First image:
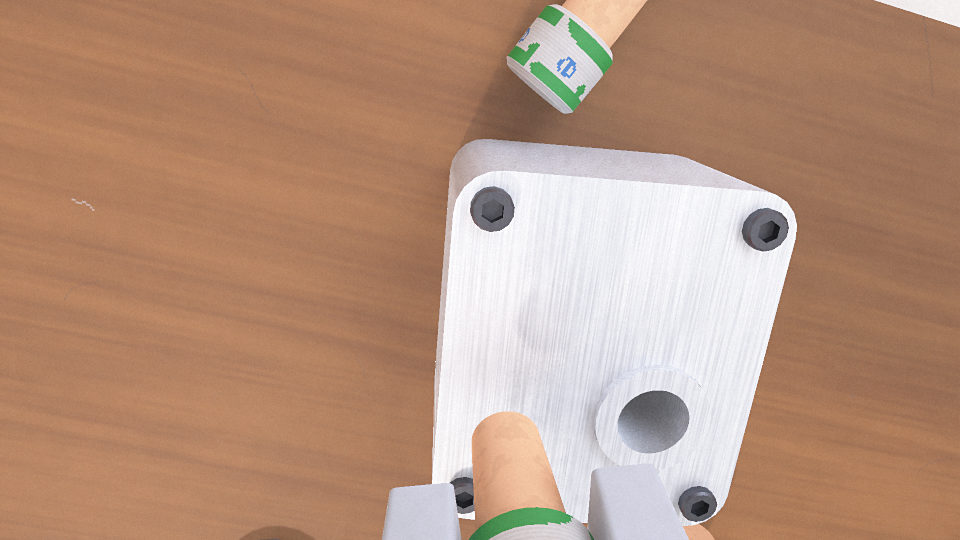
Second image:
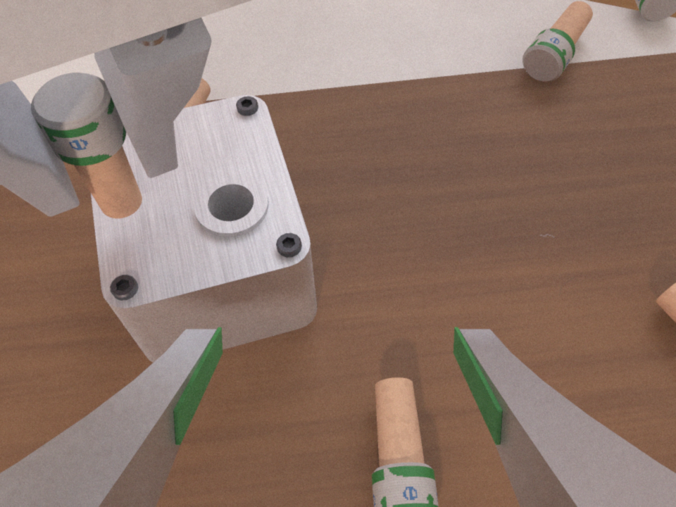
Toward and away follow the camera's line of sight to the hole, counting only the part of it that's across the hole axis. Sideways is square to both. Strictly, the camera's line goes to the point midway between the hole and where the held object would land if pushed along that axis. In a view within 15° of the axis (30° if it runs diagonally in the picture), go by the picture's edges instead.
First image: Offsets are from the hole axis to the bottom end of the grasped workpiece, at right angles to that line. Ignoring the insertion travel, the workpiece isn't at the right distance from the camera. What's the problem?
It's too close to the camera.
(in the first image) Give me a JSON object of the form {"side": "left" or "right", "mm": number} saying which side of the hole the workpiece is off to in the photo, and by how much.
{"side": "left", "mm": 22}
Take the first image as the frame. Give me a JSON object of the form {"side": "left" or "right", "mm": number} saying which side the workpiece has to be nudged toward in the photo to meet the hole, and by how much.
{"side": "right", "mm": 22}
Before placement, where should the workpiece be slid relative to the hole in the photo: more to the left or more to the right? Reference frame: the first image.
It should be slid more to the right.
